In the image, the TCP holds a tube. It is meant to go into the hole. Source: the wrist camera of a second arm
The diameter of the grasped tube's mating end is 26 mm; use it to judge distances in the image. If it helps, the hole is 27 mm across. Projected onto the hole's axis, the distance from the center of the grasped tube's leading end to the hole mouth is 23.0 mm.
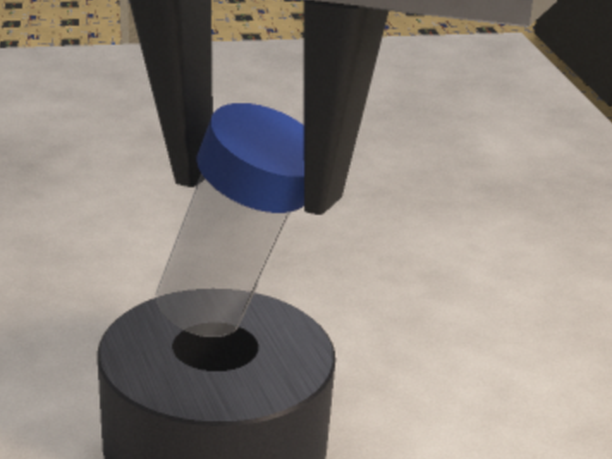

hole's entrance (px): [215, 346]
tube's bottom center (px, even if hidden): [197, 307]
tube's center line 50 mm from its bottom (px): [257, 167]
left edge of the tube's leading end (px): [159, 298]
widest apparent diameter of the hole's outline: 86 px
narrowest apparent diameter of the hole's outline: 49 px
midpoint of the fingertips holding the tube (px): [257, 192]
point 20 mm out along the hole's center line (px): [216, 291]
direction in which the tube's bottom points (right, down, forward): [-0.30, 0.69, 0.66]
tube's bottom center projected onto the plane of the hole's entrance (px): [197, 372]
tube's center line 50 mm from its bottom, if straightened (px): [199, 146]

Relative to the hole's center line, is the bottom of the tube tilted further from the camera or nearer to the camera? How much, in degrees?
further, 7°

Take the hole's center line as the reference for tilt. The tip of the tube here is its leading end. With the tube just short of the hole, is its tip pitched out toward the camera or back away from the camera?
Back away from the camera

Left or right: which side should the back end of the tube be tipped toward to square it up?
Left

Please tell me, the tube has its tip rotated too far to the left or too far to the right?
Too far to the left.

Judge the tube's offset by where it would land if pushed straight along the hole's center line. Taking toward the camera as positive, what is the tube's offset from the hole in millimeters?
14.1 mm

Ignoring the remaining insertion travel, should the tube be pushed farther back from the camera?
Yes.

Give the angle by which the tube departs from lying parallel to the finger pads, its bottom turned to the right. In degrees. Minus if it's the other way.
-22

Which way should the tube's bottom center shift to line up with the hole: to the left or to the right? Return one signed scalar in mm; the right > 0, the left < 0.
+5.4

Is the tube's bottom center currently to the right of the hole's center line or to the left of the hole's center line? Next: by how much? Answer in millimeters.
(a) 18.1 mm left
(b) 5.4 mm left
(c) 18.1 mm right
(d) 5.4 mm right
b
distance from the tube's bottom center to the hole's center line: 15.1 mm
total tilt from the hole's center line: 19°
